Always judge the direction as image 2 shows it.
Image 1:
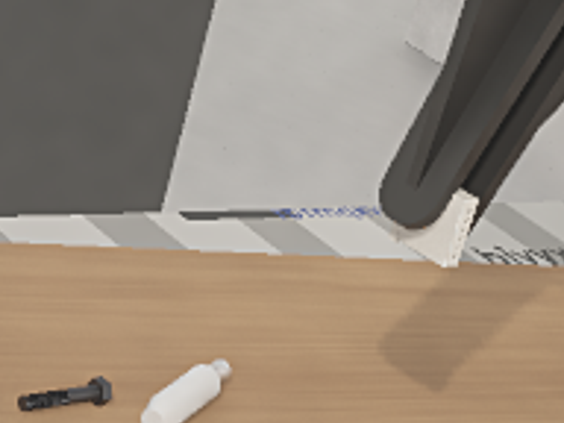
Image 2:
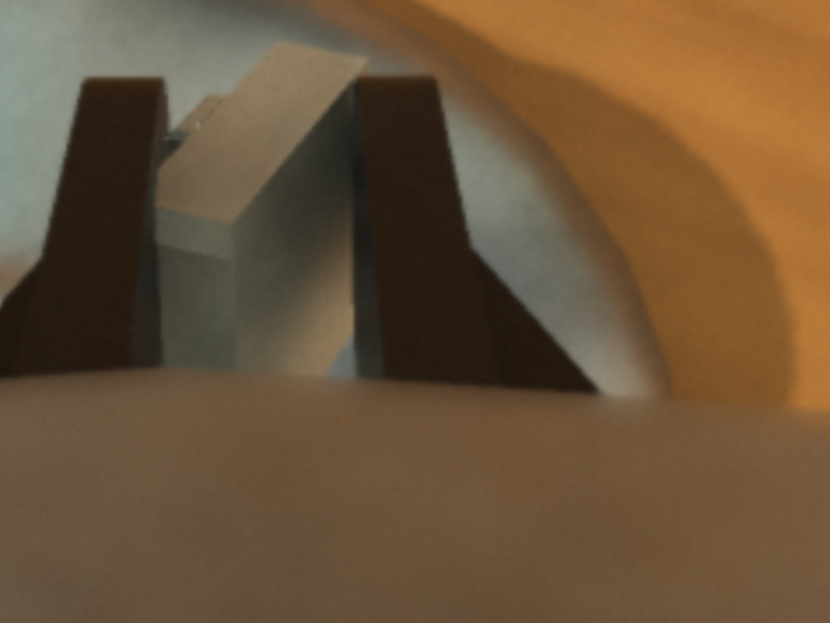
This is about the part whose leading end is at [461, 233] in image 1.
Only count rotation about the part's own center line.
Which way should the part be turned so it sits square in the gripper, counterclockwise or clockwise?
Counterclockwise
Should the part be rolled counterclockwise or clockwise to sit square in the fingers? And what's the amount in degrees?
Counterclockwise, 24°
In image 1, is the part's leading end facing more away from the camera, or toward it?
Toward
